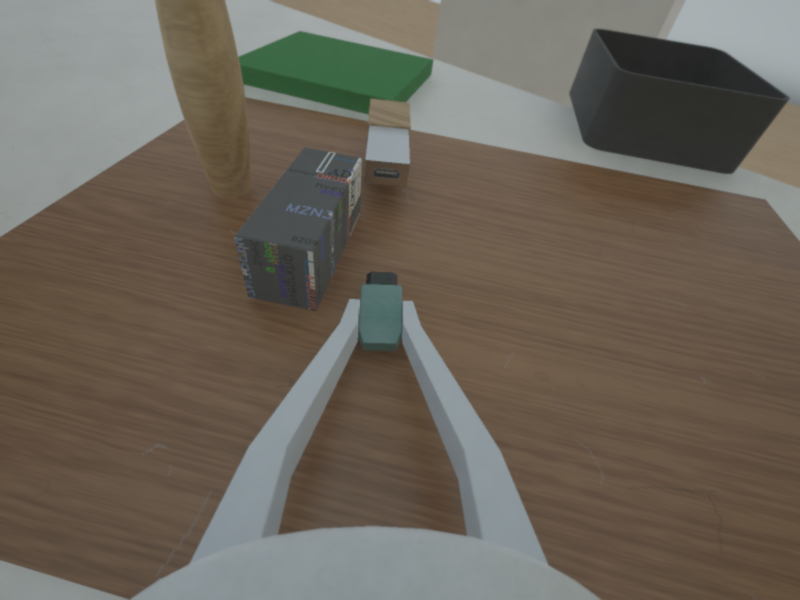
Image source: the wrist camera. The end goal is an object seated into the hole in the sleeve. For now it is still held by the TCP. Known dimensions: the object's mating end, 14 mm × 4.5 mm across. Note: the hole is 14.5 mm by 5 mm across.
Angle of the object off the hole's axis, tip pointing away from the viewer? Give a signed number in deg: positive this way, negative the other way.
-4
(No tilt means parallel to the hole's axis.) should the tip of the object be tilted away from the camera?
yes
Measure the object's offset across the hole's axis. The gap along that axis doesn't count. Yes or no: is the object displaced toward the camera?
No
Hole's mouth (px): [386, 173]
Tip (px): [382, 274]
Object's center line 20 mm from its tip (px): [381, 309]
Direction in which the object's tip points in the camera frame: [0.00, -0.77, 0.64]
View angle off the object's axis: 47 deg
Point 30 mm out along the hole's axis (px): [385, 203]
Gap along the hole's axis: 69 mm
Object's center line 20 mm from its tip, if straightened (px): [380, 307]
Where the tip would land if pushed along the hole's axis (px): [385, 193]
